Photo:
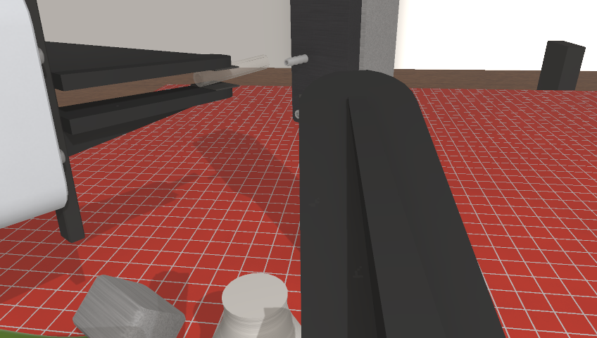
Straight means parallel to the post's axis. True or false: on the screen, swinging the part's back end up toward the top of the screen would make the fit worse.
False
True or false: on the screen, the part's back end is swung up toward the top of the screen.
False
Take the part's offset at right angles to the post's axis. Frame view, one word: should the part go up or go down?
down
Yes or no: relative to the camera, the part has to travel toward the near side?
Yes
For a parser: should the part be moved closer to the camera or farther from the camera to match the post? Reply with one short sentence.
It should be moved closer to the camera.
